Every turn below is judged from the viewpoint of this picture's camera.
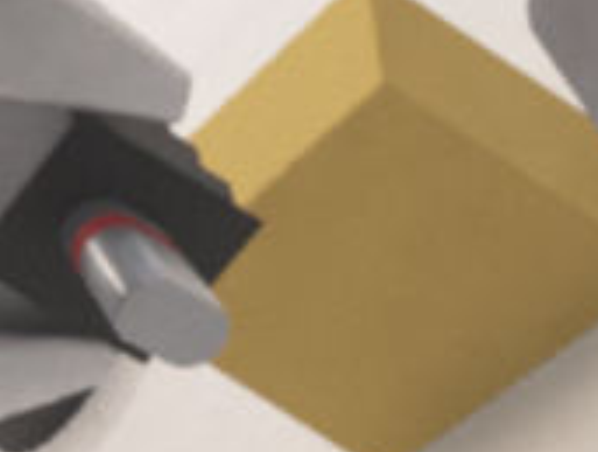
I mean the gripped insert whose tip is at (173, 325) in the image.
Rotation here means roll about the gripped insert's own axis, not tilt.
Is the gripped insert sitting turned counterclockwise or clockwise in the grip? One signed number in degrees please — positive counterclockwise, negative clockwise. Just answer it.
-22
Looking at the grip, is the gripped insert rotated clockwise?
yes
